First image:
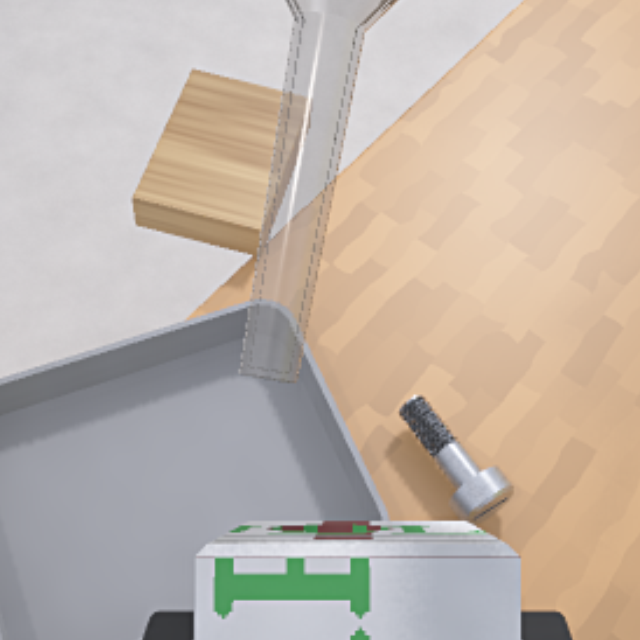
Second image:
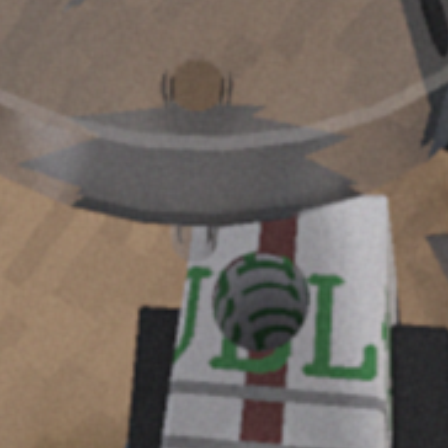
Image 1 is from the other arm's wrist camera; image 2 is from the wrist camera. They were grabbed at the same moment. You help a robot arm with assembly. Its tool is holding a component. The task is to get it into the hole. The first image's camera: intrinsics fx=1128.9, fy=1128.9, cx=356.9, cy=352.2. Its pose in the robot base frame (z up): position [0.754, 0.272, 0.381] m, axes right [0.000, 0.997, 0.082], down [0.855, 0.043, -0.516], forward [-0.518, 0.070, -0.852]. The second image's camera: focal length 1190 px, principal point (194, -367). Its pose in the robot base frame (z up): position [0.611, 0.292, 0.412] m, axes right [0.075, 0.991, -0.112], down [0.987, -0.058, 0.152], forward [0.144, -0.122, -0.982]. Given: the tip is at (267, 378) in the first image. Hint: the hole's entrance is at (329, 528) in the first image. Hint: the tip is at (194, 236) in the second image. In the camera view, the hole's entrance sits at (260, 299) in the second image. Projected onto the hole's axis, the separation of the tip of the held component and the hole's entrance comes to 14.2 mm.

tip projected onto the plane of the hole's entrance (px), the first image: (266, 528)
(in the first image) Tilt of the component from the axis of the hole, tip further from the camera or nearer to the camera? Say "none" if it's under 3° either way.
further
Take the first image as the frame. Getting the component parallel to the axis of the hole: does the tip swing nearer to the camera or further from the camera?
nearer
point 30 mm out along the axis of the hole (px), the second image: (226, 157)
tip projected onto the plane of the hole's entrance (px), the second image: (212, 299)
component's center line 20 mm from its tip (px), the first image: (303, 172)
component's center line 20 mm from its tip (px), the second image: (195, 155)
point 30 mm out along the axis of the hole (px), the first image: (330, 217)
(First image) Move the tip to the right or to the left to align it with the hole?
right
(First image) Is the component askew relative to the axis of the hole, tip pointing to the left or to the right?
left
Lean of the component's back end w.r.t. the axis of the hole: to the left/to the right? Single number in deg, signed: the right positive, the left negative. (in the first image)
10
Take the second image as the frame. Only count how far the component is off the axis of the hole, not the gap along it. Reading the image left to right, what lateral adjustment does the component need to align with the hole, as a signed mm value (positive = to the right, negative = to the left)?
+6 mm
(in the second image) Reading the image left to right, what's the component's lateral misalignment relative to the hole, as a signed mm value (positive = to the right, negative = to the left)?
-6 mm
